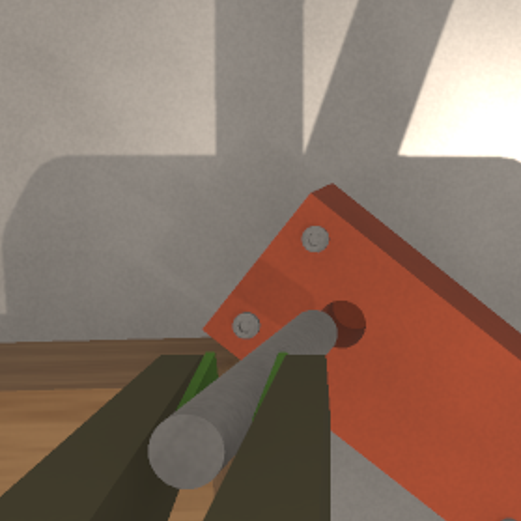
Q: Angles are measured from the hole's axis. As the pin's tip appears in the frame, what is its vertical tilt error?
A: Tip tilted down

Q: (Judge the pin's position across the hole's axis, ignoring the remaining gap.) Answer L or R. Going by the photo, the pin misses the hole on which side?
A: L

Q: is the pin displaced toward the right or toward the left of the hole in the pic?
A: toward the left
